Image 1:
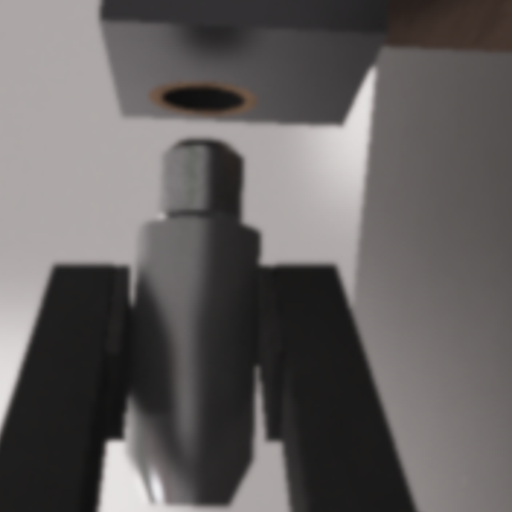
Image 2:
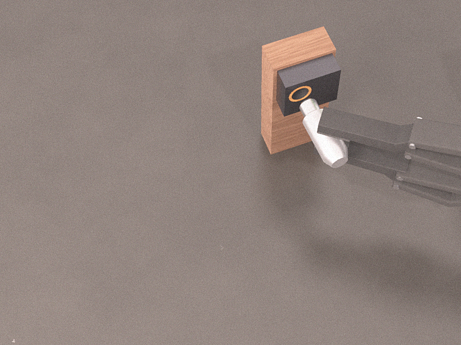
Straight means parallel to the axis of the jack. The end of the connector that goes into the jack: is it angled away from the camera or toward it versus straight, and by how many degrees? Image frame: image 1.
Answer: Away from the camera, 2°

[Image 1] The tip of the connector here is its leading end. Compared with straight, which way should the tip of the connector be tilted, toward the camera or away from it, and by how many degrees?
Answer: Toward the camera, 2°

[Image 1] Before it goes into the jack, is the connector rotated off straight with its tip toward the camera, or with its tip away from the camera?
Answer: It's rotated with its tip away from the camera.

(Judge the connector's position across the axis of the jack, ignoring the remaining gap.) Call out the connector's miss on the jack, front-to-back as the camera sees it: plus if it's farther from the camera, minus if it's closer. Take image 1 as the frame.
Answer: -2 mm

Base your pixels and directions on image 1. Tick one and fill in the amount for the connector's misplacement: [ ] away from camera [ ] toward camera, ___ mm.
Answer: Toward camera, 2 mm
